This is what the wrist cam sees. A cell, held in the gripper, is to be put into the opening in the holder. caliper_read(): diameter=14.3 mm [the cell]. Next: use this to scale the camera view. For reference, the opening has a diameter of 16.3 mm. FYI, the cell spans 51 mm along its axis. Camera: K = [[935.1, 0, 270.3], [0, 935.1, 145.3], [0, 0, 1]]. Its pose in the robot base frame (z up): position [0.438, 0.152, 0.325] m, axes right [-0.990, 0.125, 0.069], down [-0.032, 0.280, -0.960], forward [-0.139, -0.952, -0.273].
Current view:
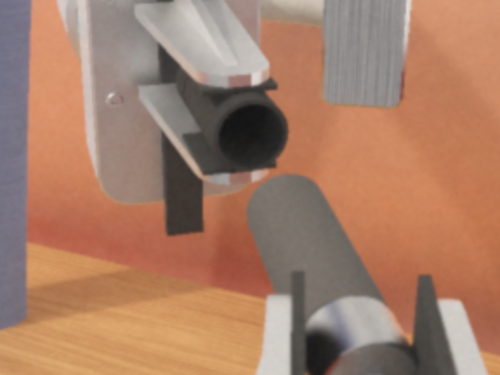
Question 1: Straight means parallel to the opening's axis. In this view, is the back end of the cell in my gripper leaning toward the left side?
Yes
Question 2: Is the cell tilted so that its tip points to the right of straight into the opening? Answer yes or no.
yes
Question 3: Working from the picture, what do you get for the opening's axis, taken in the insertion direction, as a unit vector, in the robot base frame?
[0.16, -0.98, 0.08]
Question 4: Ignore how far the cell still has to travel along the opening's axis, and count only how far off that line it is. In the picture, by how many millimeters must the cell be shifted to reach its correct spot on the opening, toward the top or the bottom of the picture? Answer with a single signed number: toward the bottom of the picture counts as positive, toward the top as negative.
+9.8 mm
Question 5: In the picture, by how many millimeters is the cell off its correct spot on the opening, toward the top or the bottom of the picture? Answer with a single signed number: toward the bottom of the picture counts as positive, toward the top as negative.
-9.8 mm
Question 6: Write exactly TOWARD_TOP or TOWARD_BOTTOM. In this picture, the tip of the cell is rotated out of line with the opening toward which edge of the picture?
TOWARD_TOP
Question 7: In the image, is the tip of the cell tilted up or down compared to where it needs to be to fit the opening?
up
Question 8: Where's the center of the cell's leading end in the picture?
(285, 209)
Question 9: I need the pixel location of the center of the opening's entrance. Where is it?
(251, 136)
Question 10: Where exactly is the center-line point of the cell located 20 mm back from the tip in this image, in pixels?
(313, 267)
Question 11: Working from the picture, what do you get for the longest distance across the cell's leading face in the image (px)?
81
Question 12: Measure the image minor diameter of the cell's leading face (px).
69
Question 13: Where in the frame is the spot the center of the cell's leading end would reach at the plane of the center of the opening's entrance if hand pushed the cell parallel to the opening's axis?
(209, 101)
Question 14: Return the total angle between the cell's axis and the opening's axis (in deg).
5
